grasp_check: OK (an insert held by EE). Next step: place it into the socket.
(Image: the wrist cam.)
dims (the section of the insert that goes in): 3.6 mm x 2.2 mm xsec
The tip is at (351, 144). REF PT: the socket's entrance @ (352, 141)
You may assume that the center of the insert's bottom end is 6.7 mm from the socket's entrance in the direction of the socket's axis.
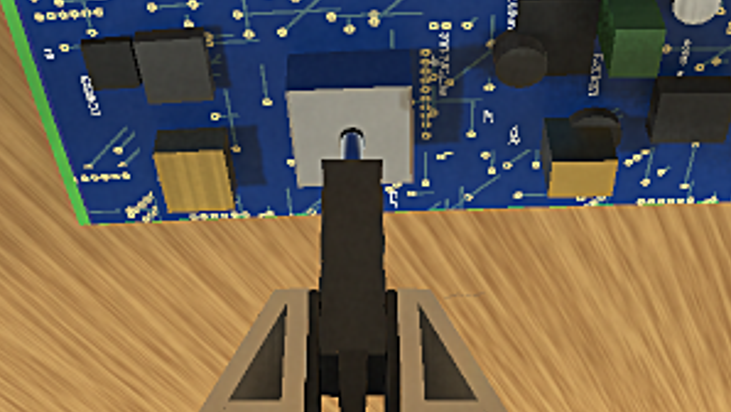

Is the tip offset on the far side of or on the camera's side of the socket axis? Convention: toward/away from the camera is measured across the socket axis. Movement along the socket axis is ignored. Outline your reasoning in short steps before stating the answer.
Tip at (351, 144), socket at (352, 141)
Gap along the axis ≈ 6.7 mm
Pushed straight in, it lands at (351, 101)
Its miss has a component of 39.5 px towards the camera
Scale that way ≈ 6.6 px/mm
Offset = 39.5 / 6.6 = 6.0 mm
=> camera's side
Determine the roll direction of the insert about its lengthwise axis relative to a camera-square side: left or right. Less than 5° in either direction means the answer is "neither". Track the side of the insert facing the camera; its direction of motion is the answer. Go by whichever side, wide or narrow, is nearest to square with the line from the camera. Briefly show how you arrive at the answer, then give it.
Across its tip, its midline runs from (341, 144) to (362, 144)
Square to the camera, that would run from (341, 144) to (362, 144)
So it's rolled about 0°
=> neither
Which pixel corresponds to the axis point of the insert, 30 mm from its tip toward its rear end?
(352, 388)
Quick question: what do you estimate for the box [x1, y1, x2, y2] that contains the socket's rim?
[340, 128, 364, 153]
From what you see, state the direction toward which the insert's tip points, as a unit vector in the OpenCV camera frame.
[0.00, -0.78, 0.62]
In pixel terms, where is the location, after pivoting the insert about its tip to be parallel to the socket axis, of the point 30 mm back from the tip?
(352, 388)
